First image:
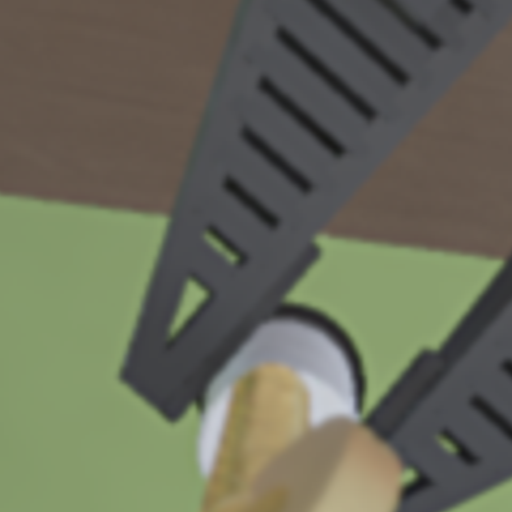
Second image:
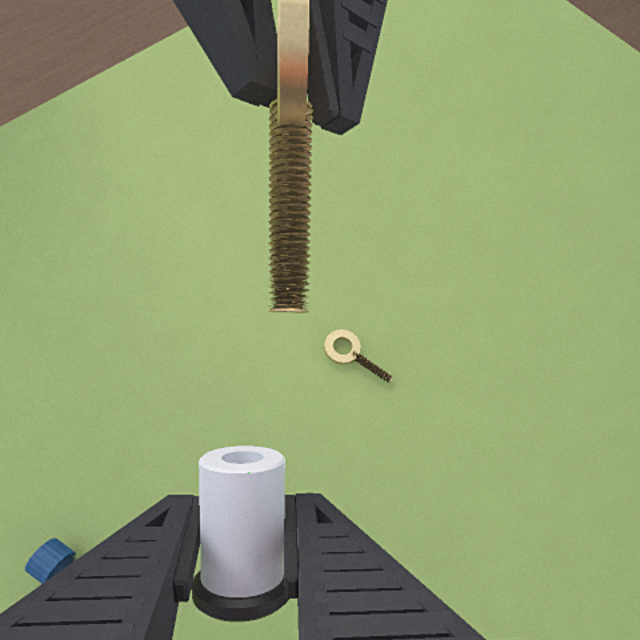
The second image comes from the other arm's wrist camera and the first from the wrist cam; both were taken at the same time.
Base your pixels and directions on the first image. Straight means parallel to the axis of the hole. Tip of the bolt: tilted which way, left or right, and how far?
2° to the right
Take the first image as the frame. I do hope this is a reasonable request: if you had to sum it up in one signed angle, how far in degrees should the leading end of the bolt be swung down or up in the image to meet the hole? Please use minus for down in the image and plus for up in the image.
-2°
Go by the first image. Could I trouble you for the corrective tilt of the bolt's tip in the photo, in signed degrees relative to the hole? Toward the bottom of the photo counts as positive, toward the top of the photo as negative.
+2°
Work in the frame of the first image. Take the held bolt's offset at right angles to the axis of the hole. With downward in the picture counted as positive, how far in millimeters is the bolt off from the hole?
-10 mm
